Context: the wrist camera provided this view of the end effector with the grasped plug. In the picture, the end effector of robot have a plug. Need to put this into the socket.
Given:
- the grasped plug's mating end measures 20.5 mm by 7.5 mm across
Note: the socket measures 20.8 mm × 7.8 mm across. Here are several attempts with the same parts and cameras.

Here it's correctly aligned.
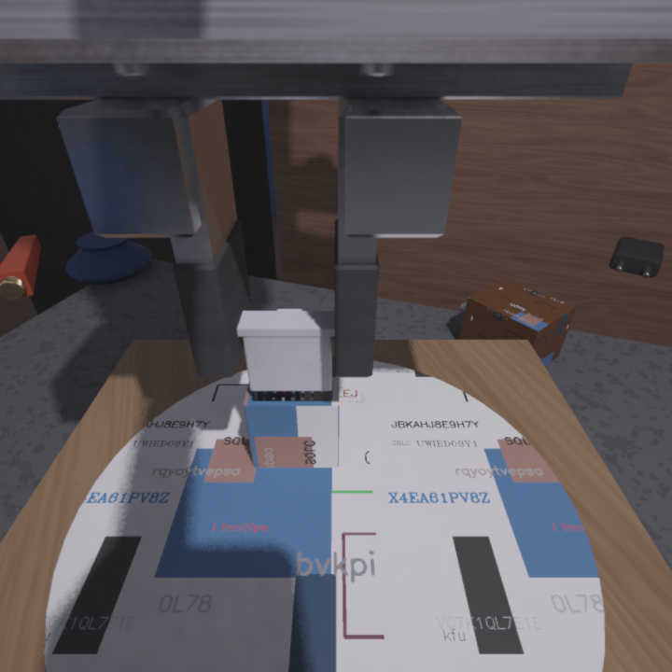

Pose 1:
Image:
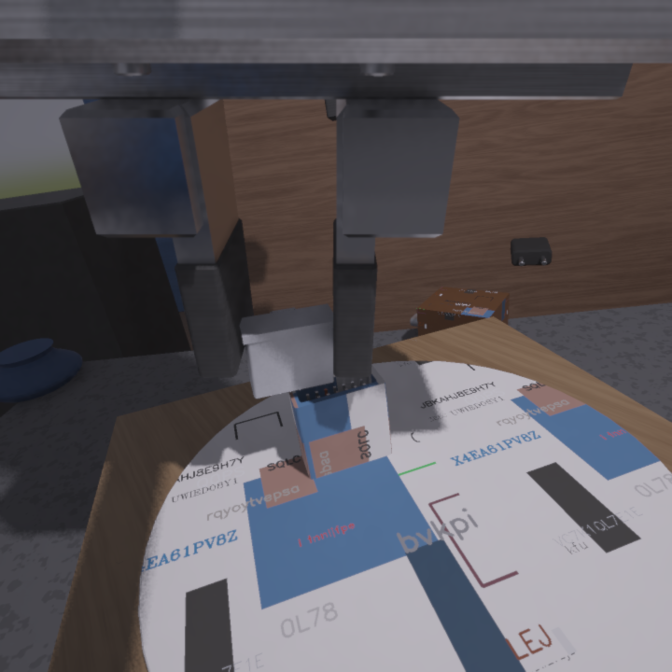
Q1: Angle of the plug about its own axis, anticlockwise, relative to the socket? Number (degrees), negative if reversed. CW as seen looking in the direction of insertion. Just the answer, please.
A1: 1
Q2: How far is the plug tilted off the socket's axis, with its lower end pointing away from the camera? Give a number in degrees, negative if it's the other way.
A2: 9
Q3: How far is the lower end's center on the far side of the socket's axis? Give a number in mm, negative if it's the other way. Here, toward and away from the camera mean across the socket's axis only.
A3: 0.0
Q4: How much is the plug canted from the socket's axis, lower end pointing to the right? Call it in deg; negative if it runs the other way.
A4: -6
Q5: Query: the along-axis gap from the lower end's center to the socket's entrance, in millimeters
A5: 3.3 mm

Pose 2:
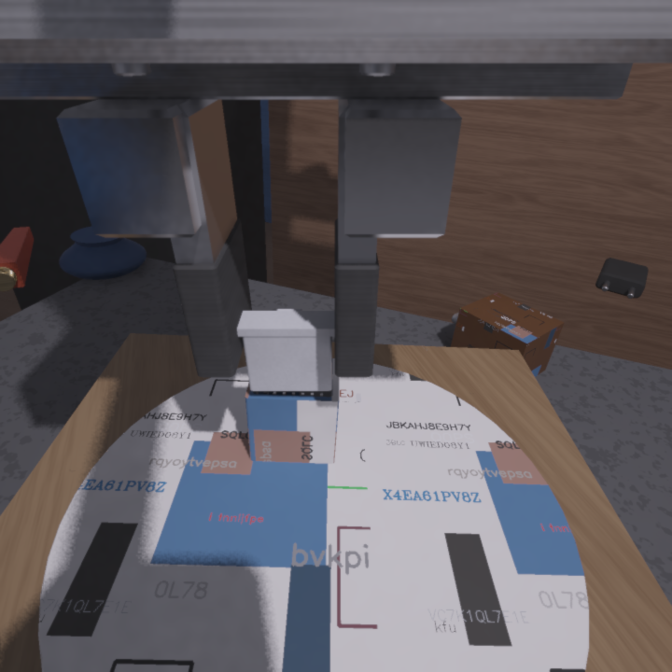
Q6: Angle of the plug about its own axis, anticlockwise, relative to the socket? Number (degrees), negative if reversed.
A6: 0
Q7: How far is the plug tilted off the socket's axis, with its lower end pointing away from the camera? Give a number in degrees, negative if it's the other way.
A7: 1
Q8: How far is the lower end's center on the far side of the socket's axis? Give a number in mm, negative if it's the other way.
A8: -2.6
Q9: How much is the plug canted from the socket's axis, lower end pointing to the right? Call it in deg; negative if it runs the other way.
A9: 3
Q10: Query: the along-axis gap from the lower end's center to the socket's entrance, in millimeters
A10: 3.6 mm

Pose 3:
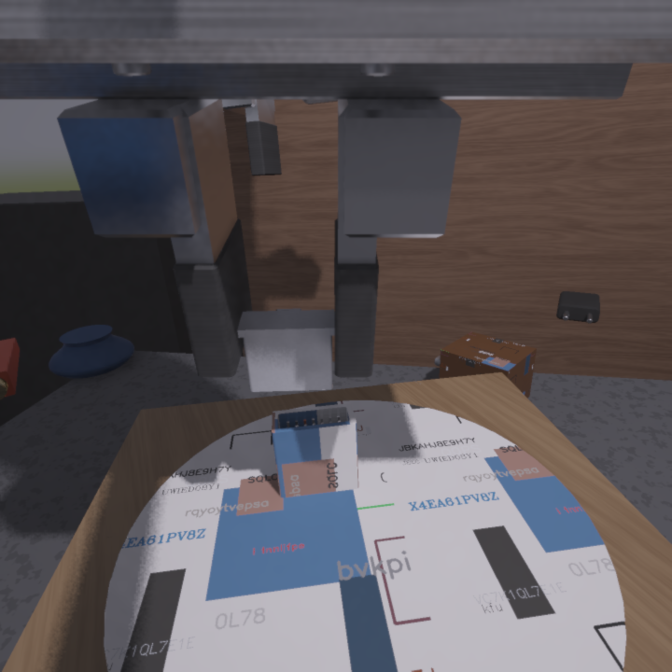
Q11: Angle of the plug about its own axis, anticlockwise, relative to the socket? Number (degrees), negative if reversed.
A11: -5
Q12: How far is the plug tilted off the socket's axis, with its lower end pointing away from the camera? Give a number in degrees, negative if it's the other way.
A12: 12
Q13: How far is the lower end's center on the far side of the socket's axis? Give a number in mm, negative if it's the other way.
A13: -9.7
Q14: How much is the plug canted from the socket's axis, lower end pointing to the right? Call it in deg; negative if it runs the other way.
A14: -2
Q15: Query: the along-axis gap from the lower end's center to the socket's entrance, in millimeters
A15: 17.9 mm

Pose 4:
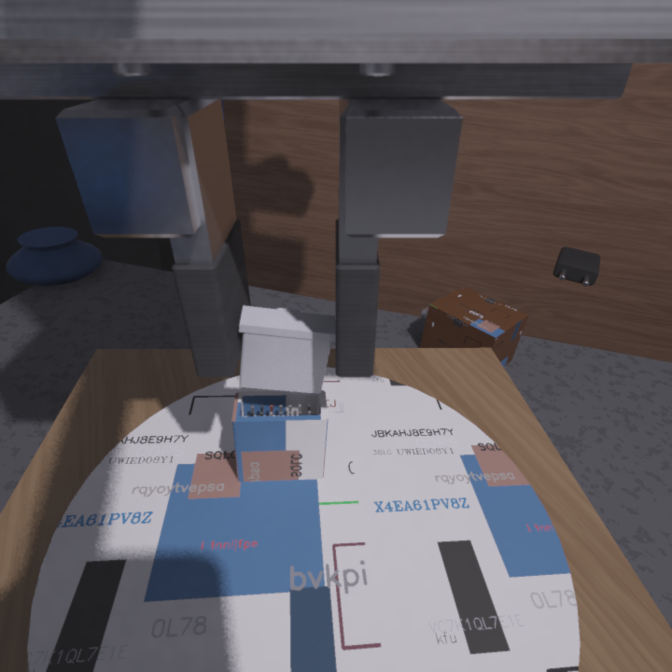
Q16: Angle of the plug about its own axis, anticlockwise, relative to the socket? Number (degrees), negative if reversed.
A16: -1
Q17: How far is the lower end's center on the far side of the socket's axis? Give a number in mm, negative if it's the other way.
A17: 1.8
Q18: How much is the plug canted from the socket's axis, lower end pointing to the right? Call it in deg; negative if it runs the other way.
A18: -6
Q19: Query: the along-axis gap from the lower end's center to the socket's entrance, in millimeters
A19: 6.6 mm

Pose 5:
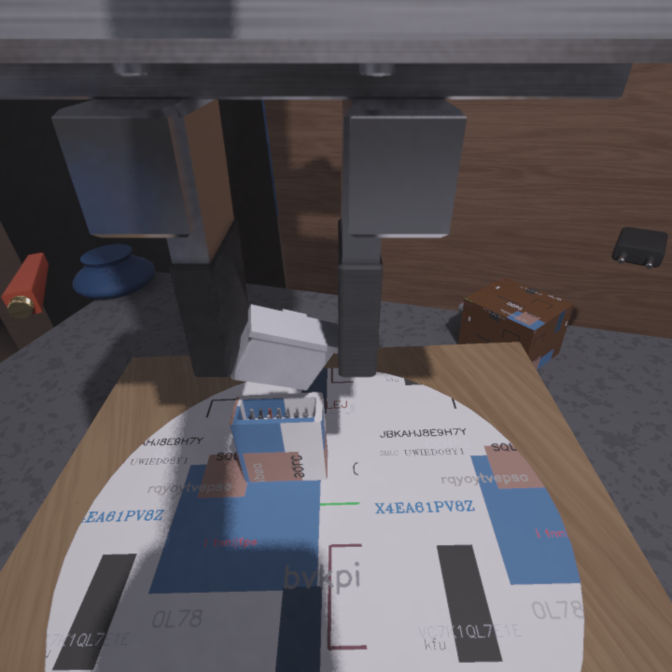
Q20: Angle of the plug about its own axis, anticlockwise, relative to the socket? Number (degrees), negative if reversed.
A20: 11
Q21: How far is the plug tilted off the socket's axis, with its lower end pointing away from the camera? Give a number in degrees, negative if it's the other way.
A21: 18
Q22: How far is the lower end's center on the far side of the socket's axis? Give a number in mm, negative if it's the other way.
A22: 2.3
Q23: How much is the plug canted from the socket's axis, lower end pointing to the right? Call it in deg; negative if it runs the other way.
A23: -25
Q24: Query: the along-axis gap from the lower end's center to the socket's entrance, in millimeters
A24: 10.3 mm
